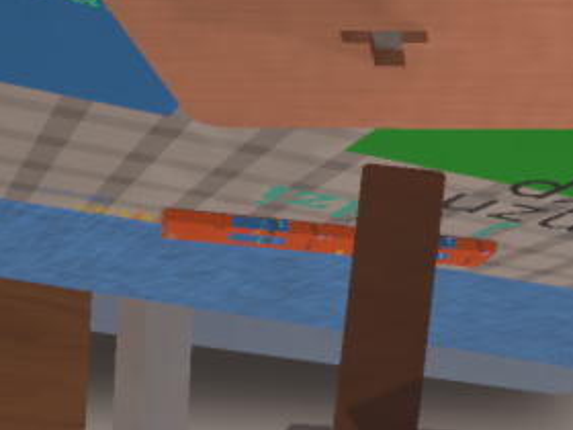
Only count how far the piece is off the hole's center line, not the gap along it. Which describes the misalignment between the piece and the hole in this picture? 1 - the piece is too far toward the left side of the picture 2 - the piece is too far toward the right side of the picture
2
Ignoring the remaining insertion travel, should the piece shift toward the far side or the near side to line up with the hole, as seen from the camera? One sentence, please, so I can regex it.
It should shift toward the near side.
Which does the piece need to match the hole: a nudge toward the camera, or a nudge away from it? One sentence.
It needs a nudge toward the camera.
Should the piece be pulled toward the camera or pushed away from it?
pulled
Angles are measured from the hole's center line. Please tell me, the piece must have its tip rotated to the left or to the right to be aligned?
To the left.
